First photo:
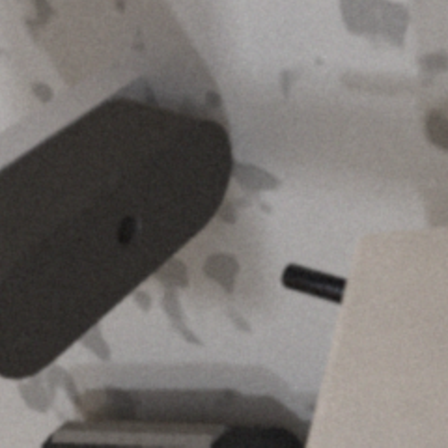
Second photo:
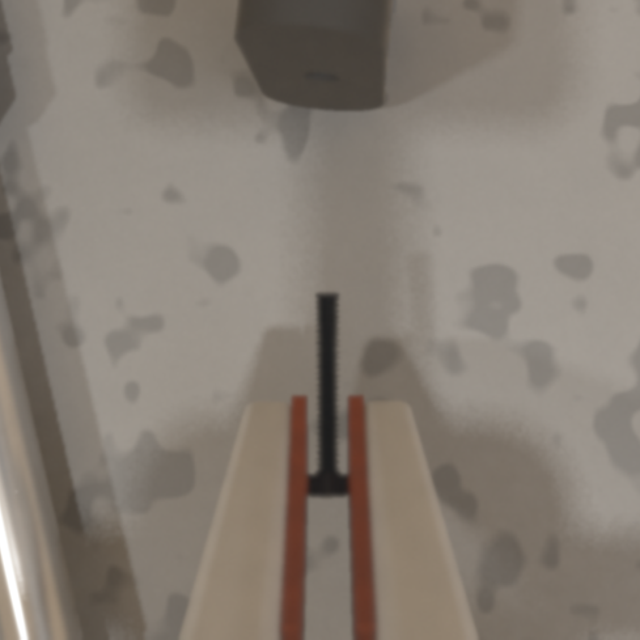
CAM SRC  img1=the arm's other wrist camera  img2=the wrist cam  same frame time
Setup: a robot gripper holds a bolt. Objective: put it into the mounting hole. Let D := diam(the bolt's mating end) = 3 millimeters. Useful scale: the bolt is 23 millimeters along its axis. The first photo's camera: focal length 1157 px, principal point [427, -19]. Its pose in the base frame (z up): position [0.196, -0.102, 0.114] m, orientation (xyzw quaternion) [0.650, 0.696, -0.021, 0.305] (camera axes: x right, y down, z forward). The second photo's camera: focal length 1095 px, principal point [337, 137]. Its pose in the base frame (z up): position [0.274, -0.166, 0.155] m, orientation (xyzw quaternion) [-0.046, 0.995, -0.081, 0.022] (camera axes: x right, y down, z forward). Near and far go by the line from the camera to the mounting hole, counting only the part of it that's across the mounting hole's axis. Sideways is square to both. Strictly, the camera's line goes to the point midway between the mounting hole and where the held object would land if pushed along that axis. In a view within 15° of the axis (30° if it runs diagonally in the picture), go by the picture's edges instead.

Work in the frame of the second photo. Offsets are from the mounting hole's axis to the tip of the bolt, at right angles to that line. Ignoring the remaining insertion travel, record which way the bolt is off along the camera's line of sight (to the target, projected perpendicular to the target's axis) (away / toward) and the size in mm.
Toward, 3.0 mm

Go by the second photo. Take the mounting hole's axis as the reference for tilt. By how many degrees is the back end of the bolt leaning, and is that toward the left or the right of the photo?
6°, toward the right.

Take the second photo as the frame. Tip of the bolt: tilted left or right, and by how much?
Left by 6°

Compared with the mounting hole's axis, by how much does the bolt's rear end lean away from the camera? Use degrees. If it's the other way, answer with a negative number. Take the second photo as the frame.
-6

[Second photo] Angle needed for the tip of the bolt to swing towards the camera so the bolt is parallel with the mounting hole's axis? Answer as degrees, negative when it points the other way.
+6
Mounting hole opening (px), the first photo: [129, 230]
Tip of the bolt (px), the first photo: [288, 275]
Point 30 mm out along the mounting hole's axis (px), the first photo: [329, 293]
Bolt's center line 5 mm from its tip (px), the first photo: [322, 285]
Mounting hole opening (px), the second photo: [321, 77]
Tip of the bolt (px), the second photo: [327, 293]
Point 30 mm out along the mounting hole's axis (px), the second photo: [296, 321]
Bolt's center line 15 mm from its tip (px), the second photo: [327, 425]
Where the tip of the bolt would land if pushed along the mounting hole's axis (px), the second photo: [348, 74]
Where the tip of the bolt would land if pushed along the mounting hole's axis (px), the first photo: [111, 219]

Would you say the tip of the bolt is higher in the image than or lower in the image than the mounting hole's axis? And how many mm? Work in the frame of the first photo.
0.6 mm higher
